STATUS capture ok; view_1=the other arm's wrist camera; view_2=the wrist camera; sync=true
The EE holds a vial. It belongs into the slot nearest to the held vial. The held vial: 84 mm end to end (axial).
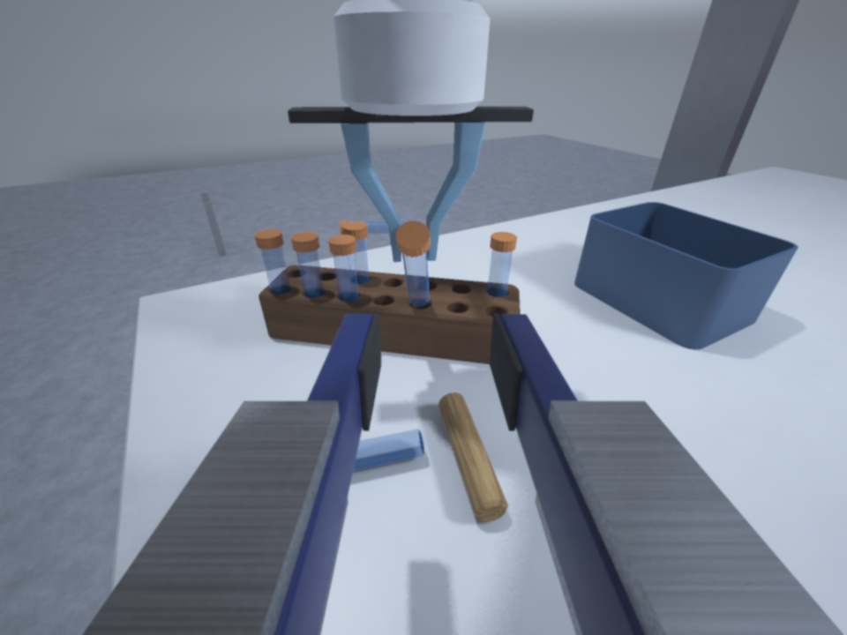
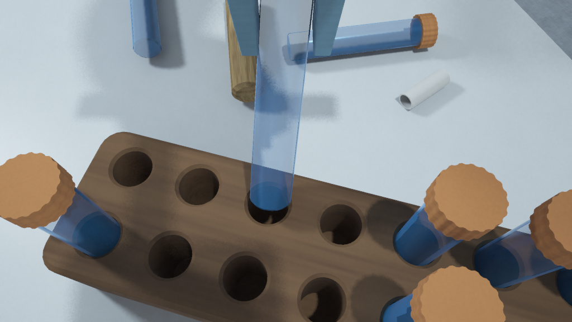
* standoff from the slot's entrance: 4.0 mm
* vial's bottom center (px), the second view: (270, 199)
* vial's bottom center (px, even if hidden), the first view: (419, 298)
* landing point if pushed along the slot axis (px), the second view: (270, 203)
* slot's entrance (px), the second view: (268, 203)
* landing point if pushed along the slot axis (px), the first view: (419, 302)
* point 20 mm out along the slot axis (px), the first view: (420, 279)

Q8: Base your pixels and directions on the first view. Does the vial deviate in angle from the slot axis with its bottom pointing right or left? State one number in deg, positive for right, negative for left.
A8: 2

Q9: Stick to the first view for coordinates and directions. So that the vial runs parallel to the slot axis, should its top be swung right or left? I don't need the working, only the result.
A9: right

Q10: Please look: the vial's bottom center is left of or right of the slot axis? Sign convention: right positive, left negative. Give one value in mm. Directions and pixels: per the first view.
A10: -1.0

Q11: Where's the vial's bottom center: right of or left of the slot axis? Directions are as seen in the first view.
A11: left
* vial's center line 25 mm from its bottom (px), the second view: (275, 139)

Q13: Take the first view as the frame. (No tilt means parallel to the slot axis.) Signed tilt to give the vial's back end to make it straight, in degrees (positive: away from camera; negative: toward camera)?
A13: +34°

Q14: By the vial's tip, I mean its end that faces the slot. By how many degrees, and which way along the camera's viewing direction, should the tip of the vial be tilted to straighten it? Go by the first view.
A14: 34° toward the camera
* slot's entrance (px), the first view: (420, 302)

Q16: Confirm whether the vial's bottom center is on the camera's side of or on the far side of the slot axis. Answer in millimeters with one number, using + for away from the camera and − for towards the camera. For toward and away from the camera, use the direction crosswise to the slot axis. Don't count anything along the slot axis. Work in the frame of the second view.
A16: -0.1
